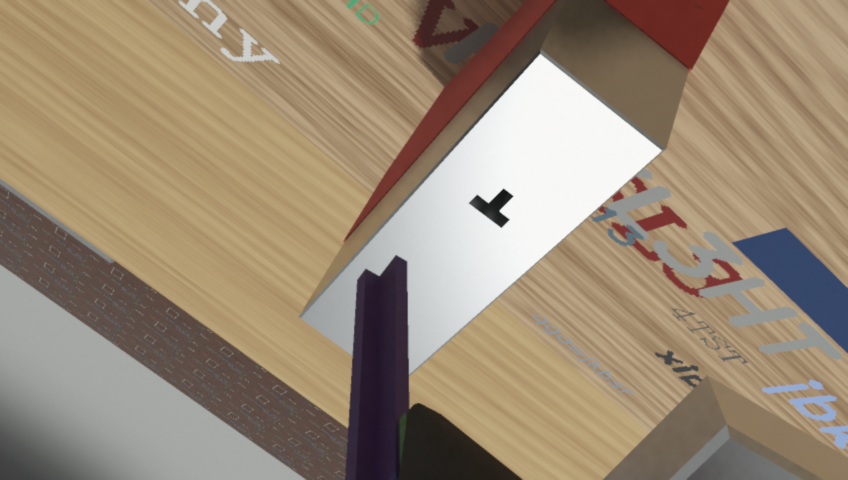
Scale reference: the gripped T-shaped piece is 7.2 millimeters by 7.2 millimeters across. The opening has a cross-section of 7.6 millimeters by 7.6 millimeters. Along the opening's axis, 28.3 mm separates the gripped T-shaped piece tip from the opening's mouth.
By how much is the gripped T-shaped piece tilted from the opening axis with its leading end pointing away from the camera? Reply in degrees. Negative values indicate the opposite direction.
15.7
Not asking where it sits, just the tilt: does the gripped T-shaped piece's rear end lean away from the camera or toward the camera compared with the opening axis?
toward
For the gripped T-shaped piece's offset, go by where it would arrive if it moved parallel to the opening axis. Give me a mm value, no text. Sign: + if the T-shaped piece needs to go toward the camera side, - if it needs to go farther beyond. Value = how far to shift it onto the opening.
-1.0
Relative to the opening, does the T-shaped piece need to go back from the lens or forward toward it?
Back from the lens, 1.0 mm.
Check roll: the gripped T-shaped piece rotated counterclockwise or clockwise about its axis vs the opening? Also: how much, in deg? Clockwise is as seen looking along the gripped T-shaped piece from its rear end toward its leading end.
counterclockwise, 0.5 degrees
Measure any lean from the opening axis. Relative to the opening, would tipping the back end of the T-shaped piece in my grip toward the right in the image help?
No
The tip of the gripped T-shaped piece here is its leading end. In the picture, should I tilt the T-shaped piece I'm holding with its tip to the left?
No
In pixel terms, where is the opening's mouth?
(496, 204)
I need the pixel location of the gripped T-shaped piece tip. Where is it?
(388, 273)
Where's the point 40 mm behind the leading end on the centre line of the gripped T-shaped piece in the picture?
(386, 443)
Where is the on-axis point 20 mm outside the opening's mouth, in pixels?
(463, 275)
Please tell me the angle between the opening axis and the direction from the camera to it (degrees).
39.4 degrees
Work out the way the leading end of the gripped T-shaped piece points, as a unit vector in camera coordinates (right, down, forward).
[-0.02, -0.51, 0.86]
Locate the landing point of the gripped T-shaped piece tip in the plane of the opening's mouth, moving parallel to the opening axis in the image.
(444, 172)
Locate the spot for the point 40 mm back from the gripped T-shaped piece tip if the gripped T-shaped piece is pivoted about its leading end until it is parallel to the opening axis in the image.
(283, 465)
